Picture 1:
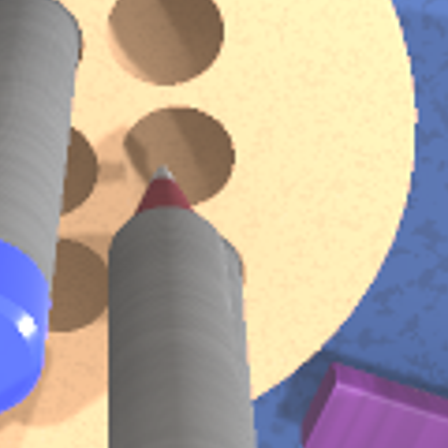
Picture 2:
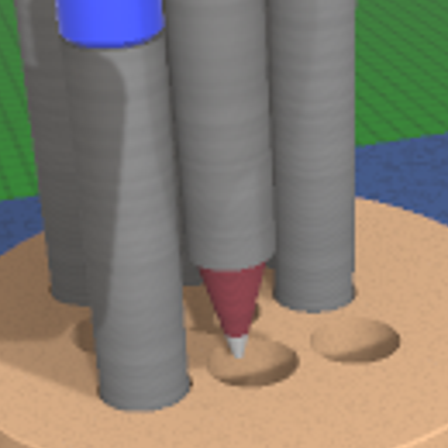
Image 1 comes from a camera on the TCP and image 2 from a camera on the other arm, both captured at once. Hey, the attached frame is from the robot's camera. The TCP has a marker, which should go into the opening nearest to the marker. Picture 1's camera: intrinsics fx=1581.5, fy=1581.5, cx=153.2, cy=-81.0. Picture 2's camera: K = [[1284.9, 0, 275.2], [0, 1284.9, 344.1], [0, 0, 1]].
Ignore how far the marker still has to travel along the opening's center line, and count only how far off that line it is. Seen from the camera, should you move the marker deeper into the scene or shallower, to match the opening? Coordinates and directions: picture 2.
Shallower
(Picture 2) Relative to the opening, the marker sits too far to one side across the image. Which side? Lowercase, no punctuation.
left
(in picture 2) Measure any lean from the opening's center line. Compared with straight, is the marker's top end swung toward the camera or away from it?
The top end is swung toward the camera.
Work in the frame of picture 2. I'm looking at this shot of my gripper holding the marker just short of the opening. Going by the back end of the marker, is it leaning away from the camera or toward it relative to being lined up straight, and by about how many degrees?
Toward the camera, 2°
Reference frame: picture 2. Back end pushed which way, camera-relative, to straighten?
Away from the camera.
